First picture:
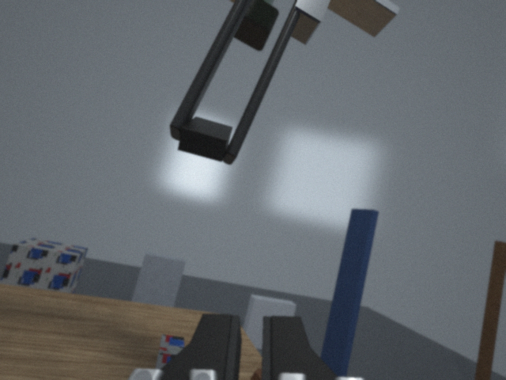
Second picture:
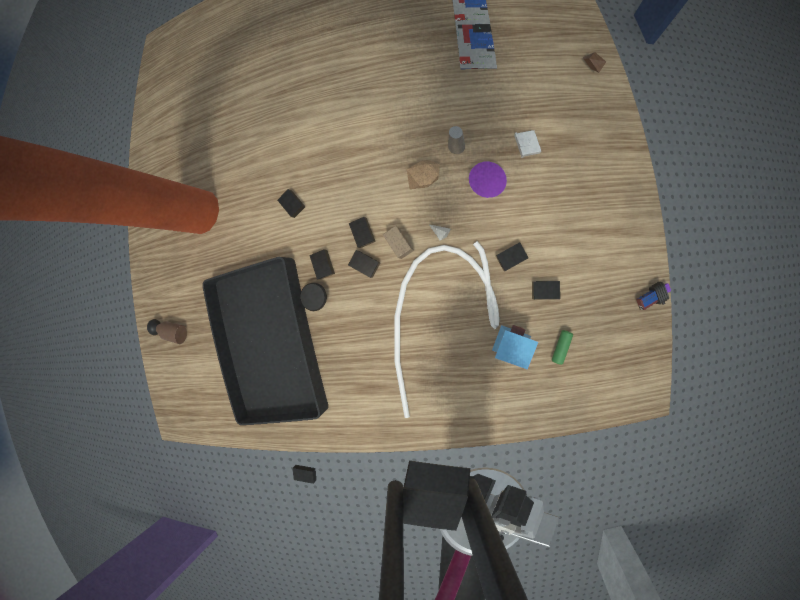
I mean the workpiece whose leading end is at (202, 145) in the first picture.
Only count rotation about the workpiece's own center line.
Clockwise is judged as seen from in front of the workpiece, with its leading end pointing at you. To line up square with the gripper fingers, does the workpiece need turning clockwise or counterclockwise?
Clockwise
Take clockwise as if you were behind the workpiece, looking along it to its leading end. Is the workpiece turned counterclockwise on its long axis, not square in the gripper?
No
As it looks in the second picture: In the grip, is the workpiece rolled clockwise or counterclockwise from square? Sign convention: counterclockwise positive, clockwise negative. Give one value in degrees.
-10.7
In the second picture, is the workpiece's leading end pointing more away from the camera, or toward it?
Away
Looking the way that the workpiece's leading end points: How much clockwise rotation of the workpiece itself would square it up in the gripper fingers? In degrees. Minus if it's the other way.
-10.7
